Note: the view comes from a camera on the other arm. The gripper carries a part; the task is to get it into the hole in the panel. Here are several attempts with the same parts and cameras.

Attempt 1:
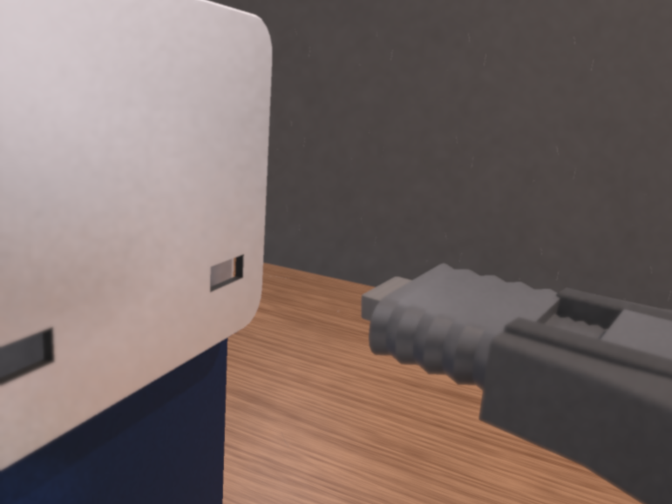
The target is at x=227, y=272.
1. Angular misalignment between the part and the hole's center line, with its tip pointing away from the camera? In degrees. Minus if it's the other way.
13.8
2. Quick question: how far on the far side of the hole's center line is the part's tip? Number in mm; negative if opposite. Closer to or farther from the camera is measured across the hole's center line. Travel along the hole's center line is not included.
4
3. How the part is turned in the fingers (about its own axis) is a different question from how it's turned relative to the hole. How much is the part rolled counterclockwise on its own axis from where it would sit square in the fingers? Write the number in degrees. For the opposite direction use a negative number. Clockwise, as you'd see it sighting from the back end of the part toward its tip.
7.0
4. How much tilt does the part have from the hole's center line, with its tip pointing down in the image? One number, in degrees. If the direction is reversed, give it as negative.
-5.1
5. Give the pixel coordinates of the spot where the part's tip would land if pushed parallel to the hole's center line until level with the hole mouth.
x=236, y=269
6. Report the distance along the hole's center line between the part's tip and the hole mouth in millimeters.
39 mm

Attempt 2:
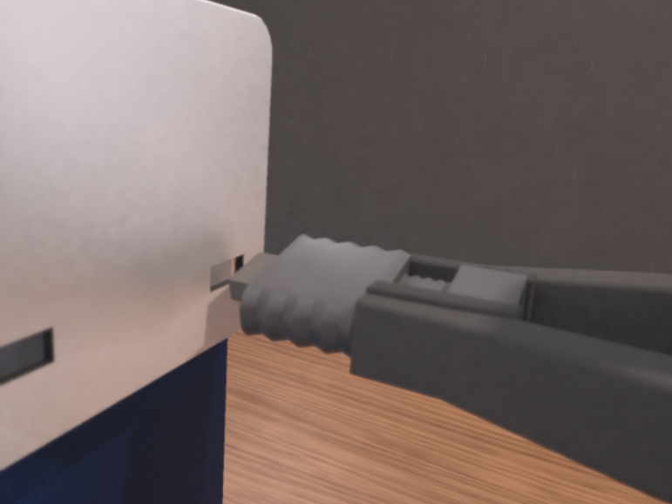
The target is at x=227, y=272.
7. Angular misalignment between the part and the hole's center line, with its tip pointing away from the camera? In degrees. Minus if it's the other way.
1.2
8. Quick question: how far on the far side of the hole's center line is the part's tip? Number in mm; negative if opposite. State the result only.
0
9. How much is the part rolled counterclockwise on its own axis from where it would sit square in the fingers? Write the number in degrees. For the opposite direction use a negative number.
15.6
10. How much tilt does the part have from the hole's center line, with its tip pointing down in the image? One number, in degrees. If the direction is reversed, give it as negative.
-0.3
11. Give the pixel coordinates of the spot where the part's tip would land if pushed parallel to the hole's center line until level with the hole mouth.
x=228, y=271
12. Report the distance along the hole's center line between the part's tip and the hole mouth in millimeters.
5 mm

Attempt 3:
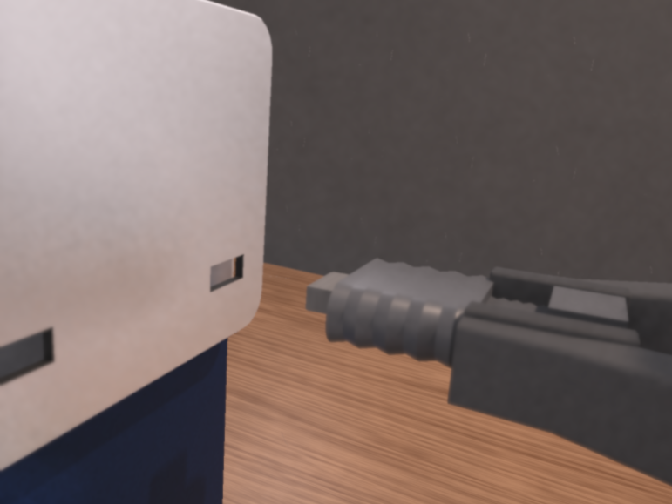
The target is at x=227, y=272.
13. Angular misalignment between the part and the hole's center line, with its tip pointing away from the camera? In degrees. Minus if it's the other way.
0.0
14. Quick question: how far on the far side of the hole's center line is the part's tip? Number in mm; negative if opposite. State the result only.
0
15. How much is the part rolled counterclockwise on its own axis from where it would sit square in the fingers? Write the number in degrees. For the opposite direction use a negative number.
0.0
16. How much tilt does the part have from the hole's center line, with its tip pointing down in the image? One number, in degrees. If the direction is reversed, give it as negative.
0.0
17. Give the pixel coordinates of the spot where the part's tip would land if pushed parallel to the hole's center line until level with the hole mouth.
x=227, y=272
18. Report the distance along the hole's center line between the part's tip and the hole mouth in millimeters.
25 mm

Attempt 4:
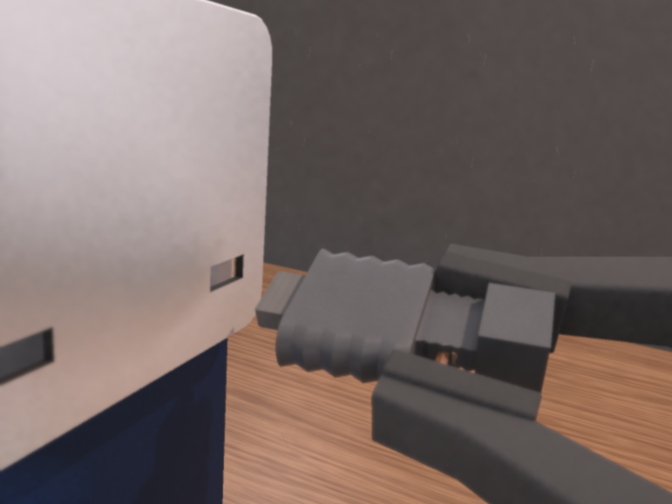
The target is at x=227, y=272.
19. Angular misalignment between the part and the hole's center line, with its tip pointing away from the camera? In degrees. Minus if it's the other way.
-4.2
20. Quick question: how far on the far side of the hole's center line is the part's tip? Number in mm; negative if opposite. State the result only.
2
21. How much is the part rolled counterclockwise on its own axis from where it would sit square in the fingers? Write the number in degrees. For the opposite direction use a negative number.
-0.1
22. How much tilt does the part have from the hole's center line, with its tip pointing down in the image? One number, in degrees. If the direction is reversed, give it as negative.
1.5
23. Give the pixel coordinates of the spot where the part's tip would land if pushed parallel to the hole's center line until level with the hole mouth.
x=227, y=290
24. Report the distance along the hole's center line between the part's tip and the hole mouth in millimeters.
12 mm

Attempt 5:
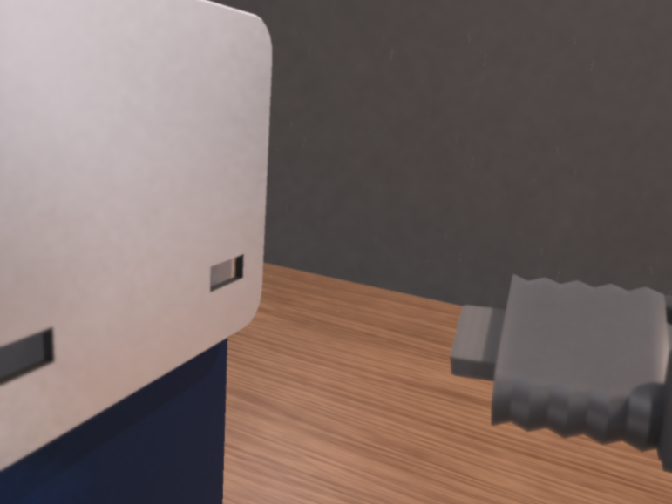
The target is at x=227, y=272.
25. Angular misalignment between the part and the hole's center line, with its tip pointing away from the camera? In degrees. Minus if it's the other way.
-0.4
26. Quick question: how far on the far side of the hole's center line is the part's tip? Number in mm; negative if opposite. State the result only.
-6
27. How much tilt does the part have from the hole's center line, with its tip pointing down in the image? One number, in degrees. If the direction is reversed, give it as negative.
4.0
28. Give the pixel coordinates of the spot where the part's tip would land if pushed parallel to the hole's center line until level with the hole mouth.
x=211, y=289
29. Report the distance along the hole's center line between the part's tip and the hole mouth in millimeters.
61 mm

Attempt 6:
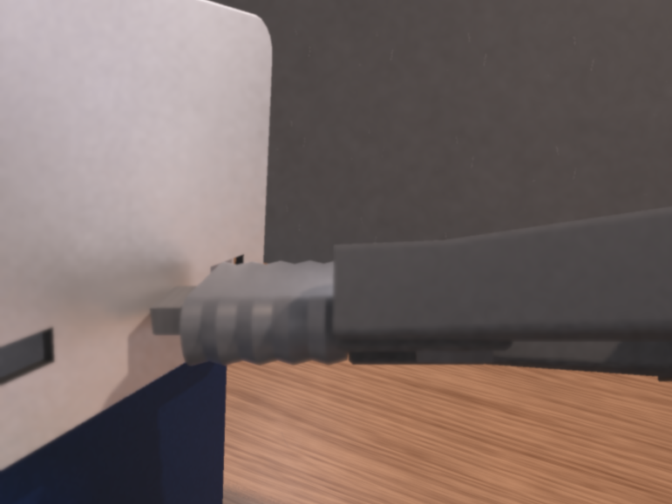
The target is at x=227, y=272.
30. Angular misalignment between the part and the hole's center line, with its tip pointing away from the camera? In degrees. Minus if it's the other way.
-14.1
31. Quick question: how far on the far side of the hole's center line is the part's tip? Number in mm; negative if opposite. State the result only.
-27
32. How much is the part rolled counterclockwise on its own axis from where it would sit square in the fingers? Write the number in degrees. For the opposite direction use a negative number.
28.7
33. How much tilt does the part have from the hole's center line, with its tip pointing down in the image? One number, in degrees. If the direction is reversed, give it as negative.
12.0
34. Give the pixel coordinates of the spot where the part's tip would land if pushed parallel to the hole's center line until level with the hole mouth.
x=153, y=307
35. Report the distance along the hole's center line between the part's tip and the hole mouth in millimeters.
3 mm

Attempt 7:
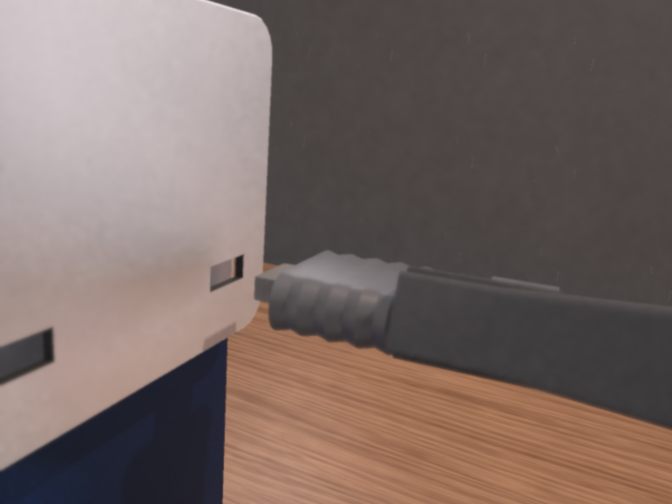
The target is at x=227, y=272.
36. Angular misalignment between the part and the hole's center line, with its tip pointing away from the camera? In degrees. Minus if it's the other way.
-0.1
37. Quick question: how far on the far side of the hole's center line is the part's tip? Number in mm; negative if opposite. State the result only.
0
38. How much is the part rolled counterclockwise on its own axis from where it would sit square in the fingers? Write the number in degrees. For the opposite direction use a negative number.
17.6
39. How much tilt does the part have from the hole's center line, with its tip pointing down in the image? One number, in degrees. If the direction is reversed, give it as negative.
-0.1
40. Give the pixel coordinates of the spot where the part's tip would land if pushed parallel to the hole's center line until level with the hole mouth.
x=227, y=272
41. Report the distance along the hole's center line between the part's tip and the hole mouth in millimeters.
12 mm

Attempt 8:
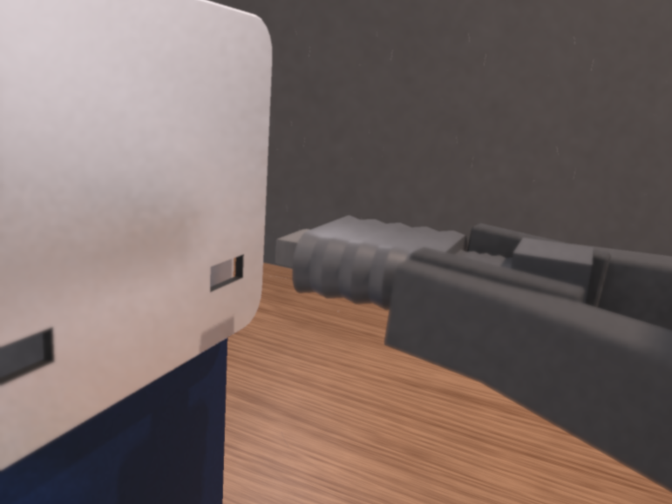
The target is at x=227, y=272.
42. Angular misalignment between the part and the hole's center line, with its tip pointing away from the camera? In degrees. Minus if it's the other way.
0.0
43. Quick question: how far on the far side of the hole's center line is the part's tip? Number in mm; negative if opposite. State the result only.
-3
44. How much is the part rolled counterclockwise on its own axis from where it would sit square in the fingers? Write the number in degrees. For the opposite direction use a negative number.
0.2
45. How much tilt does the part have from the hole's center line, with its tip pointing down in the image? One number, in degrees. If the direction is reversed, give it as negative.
0.0
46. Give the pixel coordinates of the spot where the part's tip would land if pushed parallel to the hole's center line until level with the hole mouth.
x=227, y=234
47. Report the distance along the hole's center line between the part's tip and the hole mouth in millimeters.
17 mm
